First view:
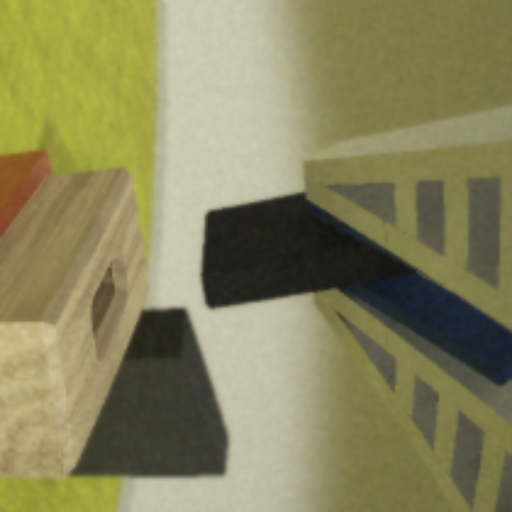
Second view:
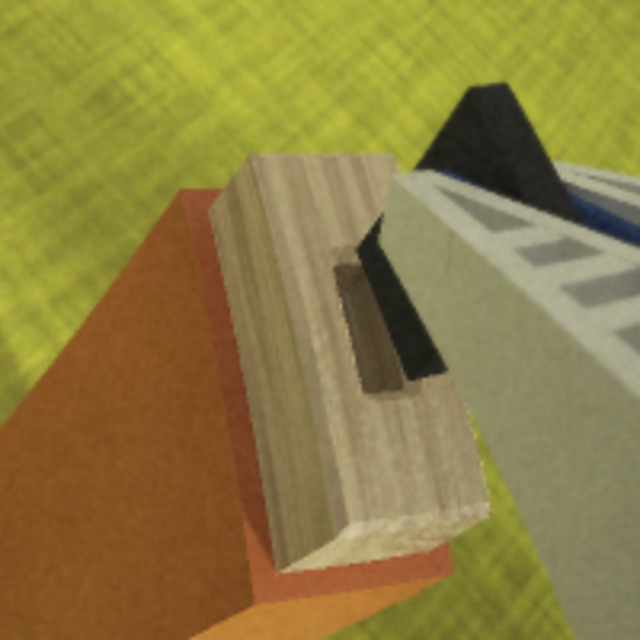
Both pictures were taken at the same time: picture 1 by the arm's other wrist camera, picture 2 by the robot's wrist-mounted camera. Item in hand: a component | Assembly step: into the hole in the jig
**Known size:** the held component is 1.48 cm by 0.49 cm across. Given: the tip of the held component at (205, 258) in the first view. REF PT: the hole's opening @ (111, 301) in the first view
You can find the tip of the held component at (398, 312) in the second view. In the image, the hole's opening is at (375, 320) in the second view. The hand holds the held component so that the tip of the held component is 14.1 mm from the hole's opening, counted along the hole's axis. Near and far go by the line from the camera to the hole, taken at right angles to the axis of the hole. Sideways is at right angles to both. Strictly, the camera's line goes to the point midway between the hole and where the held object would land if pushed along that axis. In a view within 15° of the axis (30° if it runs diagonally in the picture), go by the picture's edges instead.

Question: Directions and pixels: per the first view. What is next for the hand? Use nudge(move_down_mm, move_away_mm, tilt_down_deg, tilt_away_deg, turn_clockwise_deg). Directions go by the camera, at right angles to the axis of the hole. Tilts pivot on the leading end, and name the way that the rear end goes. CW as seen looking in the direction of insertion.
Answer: nudge(4.3, 8.7, 4, -2, 5)
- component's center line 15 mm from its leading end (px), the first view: (330, 235)
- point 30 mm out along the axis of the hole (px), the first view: (341, 281)
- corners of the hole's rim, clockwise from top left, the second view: (338, 258), (378, 256), (412, 384), (370, 388)
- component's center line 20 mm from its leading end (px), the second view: (501, 184)
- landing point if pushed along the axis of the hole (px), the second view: (329, 374)
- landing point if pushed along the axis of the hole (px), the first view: (92, 267)
